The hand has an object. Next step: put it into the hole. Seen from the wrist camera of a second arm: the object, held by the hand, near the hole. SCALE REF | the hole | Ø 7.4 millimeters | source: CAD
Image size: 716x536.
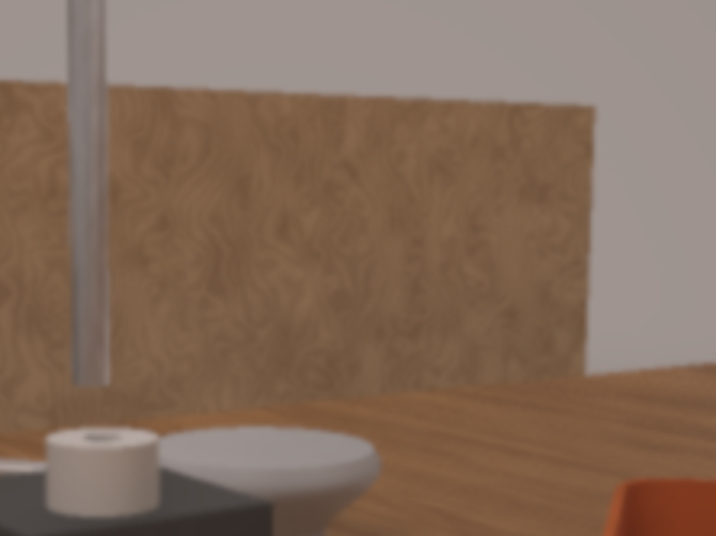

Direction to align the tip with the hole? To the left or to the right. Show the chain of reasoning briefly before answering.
Tip at (90, 383), hole at (102, 437)
Gap along the axis ≈ 10.1 mm
Pushed straight in, it lands at (90, 435)
Its miss has a component of 11.5 px to the left
Scale that way ≈ 5.24 px/mm
Offset = 11.5 / 5.24 = 2.2 mm
=> right
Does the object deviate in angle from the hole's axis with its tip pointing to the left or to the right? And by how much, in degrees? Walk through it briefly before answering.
Tip at (90, 383)
50 mm back along its center line: (87, 119)
If it were straight, that would be at (88, 119)
The difference has a component of 0.5 px to the left
At about 5.39 px/mm, that's 0.5 / 5.39 = 0.1 mm
Its upper end leans asin(0.1 / 50) = 0° that way
=> 0°
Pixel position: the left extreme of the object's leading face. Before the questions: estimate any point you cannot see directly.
(71, 383)
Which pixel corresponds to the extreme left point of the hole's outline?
(83, 437)
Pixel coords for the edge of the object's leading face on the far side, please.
(90, 380)
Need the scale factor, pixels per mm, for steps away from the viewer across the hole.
0.9
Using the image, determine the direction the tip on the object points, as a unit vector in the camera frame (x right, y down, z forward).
[-0.01, 0.99, 0.17]
